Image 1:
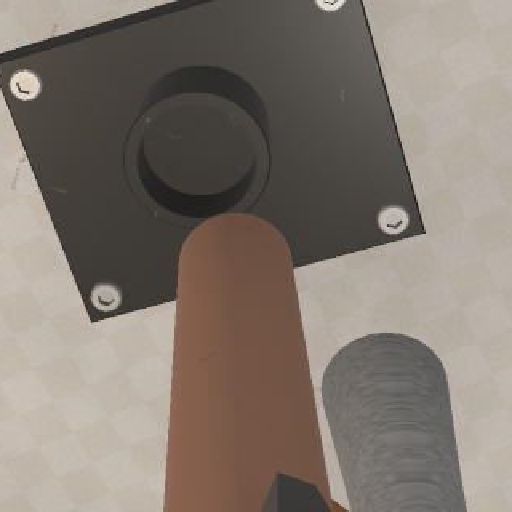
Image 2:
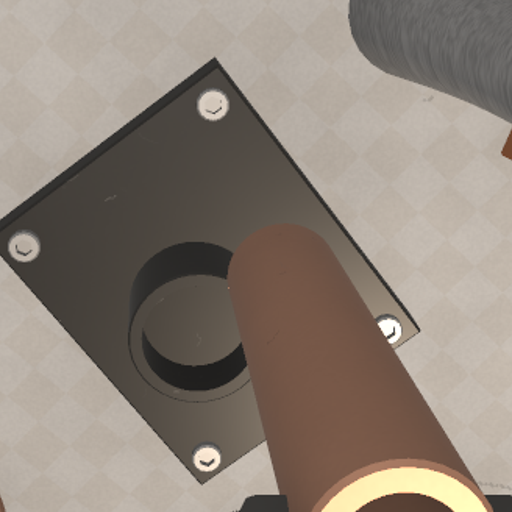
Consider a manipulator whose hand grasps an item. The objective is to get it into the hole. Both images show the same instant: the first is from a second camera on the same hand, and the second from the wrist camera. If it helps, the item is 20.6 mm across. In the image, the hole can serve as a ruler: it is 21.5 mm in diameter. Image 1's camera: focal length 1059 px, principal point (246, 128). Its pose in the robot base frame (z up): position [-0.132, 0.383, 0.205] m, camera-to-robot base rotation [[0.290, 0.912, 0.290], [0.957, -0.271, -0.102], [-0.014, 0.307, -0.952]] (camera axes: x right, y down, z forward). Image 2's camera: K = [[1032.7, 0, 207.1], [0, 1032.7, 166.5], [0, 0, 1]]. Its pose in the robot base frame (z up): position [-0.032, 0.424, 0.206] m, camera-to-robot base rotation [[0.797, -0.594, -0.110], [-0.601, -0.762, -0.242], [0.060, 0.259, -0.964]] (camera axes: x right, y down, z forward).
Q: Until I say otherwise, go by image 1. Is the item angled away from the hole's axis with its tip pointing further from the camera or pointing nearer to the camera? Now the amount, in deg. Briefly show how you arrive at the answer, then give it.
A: Tip at (235, 264)
50 mm back along its center line: (243, 427)
If it were straight, that would be at (226, 421)
The difference has a component of 4.4 px further from the camera
At about 6.32 px/mm, that's 4.4 / 6.32 = 0.7 mm
Its rear end leans asin(0.7 / 50) = 1° that way, so its tip points nearer to the camera
Answer: 1 deg nearer

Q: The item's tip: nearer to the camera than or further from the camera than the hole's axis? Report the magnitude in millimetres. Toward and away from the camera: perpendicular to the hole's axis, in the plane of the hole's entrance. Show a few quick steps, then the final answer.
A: Image 1: tip at (235, 264), hole at (196, 161)
Image 2: tip at (283, 277), hole at (198, 339)
Let g be the gap along the axis, d the offset away from image 1's camera, and s the offset to the right in image 1
s ≈ 8.9 mm
In image 1 it looks 17.2 mm out along the axis: 0.34 g + 0.94 d - 0.06 s = 17.2
In image 2 it looks -9.1 mm out along the axis: 0.42 g - 0.12 d - 0.9 s = -9.1
Solving: g = 2.5 mm, d = 17.9 mm
Answer: 17.9 mm further

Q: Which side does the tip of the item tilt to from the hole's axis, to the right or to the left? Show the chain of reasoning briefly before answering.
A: Tip at (235, 264)
50 mm back along its center line: (243, 427)
If it were straight, that would be at (226, 421)
The difference has a component of 17.6 px to the right
At about 7.29 px/mm, that's 17.6 / 7.29 = 2.4 mm
Its rear end leans asin(2.4 / 50) = 3° that way, so its tip points to the left
Answer: Left
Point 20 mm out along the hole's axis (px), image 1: (189, 203)
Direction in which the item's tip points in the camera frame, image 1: [-0.03, -0.33, 0.95]
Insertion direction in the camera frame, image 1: [0.01, -0.31, 0.95]
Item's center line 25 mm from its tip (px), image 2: (303, 326)
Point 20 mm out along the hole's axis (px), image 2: (204, 388)
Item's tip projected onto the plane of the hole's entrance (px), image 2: (281, 272)
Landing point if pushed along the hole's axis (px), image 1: (235, 258)

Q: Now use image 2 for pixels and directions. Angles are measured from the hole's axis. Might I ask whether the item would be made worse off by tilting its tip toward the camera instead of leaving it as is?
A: No

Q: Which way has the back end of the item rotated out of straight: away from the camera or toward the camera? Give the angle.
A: Toward the camera, 3°
